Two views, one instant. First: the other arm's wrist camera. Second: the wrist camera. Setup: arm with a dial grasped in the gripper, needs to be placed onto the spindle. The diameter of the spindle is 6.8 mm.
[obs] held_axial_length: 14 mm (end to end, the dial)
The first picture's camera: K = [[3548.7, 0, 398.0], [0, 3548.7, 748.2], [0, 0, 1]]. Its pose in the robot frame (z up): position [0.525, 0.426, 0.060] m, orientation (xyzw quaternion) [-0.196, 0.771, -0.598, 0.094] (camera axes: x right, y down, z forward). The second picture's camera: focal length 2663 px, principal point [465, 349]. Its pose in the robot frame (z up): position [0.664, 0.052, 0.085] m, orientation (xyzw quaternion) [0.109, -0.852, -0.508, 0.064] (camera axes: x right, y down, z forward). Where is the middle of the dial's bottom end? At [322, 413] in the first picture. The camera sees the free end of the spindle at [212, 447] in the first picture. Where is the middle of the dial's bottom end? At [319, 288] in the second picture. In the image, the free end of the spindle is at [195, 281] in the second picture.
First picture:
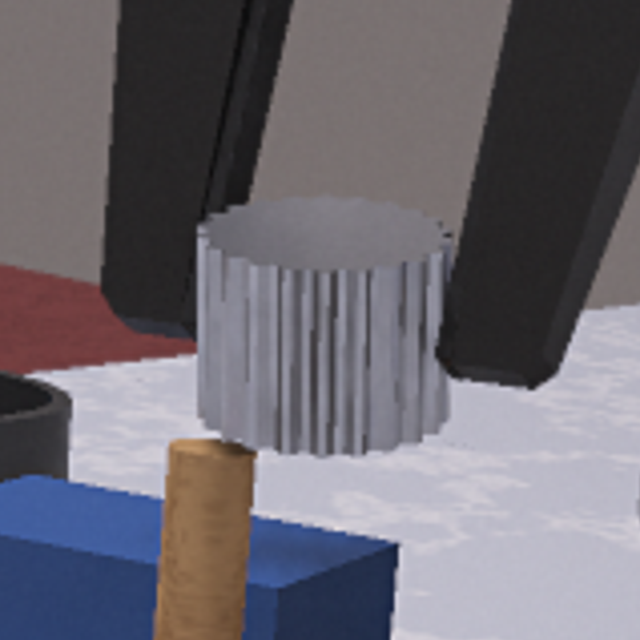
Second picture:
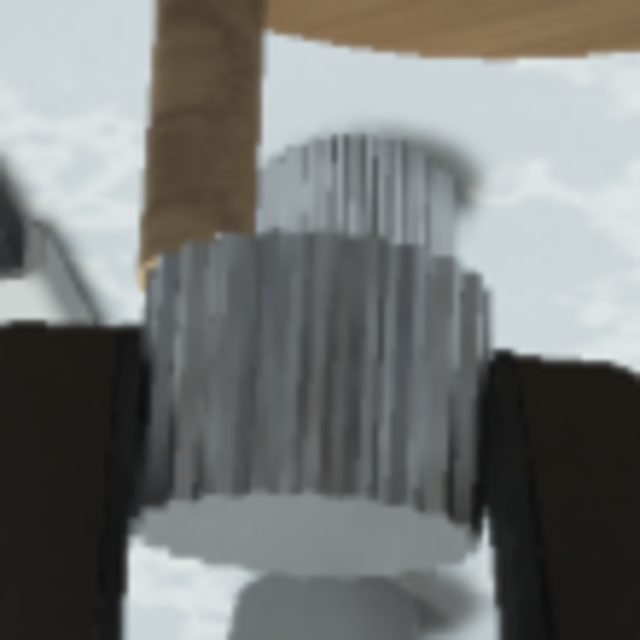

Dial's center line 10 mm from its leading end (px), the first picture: [324, 289]
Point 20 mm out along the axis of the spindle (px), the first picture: [233, 185]
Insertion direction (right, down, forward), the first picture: [-0.09, 0.96, 0.27]
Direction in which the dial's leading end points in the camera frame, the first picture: [-0.03, 0.90, 0.43]
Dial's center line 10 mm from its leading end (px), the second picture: [310, 460]
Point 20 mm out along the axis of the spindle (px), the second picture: [177, 599]
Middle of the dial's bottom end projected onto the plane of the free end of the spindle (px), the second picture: [320, 244]
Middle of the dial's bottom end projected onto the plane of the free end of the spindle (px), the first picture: [319, 449]
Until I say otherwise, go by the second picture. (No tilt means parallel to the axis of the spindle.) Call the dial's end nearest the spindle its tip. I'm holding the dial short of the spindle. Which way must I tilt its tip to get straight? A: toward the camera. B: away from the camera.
B
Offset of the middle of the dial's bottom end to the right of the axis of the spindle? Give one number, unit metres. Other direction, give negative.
0.0071
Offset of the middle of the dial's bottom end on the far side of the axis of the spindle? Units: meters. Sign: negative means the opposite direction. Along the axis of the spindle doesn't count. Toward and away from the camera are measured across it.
-0.0049
